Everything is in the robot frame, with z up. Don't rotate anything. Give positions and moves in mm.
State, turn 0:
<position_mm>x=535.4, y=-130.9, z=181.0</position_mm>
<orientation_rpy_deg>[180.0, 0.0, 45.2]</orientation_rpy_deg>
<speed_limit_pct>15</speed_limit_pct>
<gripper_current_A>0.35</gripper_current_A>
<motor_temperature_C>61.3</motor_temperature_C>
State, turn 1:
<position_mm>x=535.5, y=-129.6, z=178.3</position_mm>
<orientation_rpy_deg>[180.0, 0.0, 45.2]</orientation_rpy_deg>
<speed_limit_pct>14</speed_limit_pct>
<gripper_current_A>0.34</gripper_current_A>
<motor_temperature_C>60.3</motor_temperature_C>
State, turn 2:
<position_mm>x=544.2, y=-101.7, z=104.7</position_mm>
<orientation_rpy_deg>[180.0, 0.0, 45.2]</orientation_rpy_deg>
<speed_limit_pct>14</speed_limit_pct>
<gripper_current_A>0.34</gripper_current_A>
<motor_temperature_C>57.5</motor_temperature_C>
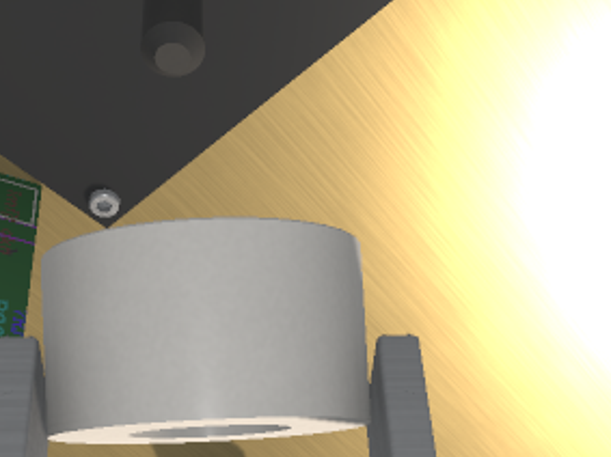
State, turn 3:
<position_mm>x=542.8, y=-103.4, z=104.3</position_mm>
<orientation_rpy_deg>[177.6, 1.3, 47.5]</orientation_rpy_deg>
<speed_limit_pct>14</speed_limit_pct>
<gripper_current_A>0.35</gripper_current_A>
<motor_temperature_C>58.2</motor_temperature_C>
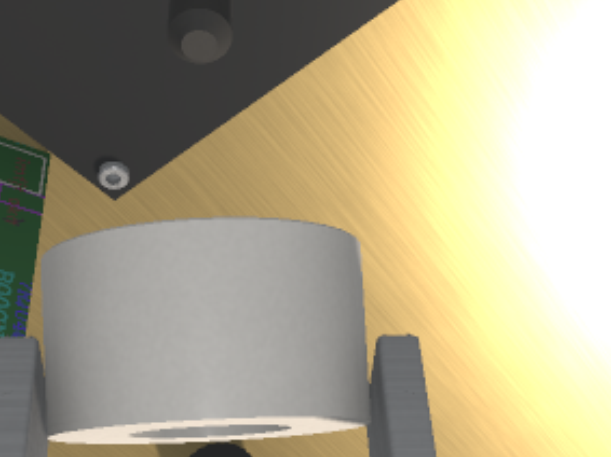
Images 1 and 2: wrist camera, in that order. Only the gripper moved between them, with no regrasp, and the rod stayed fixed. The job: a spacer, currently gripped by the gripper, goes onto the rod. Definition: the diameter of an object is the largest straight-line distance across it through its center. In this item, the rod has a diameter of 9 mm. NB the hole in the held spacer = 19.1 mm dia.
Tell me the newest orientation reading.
[177.6, 1.3, 47.5]

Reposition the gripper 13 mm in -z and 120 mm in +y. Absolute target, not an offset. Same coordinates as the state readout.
x=542.8, y=16.6, z=91.3

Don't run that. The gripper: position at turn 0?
x=535.4, y=-130.9, z=181.0
